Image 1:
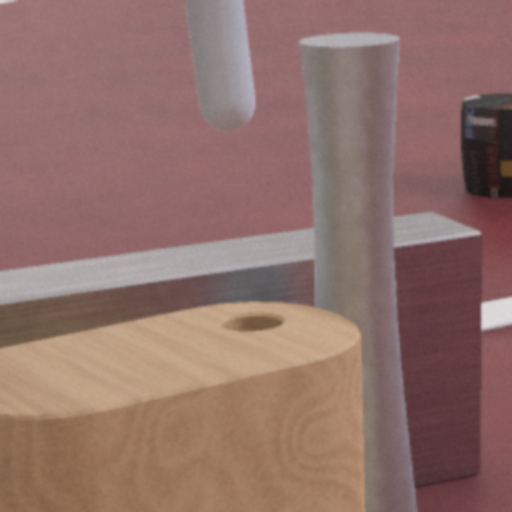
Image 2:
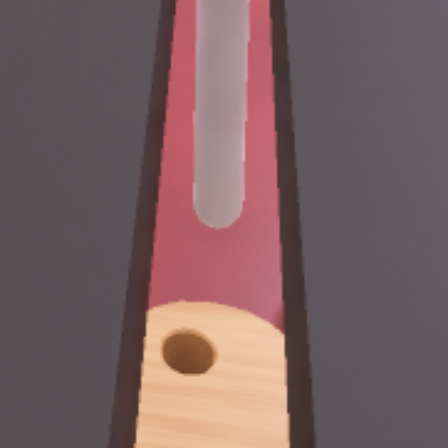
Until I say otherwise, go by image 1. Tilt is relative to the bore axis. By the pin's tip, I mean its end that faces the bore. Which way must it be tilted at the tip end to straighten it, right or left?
left
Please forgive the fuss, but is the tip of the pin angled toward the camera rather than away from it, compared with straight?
Yes
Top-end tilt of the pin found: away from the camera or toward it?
The top end is tilted 7° away from the camera.
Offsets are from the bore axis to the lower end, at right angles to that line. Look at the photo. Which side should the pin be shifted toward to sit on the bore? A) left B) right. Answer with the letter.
B
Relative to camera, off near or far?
Near
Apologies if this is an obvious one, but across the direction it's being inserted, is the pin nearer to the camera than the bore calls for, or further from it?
nearer
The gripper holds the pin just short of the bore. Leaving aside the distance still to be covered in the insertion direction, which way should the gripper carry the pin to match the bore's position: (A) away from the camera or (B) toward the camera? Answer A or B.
A
